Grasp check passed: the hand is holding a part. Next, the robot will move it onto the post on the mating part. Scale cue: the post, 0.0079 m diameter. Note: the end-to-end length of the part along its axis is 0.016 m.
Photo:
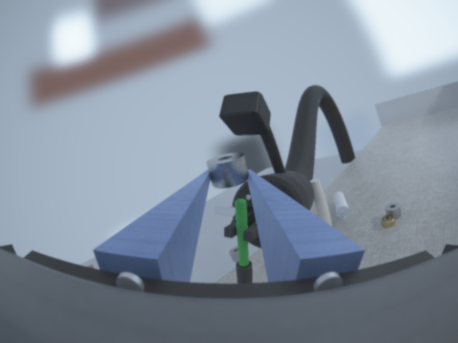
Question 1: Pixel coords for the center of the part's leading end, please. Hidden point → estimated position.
(230, 181)
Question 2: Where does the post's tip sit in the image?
(240, 200)
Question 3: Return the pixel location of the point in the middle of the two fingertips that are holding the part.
(228, 172)
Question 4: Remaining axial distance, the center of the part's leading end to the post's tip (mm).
12.9 mm
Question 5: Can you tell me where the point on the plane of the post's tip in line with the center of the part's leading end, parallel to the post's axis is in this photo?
(231, 198)
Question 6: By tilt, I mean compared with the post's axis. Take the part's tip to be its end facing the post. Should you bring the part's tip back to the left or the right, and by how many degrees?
The left, 8°
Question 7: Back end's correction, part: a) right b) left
a
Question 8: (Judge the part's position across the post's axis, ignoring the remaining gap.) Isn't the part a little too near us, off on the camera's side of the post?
No
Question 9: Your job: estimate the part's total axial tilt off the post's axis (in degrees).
9°
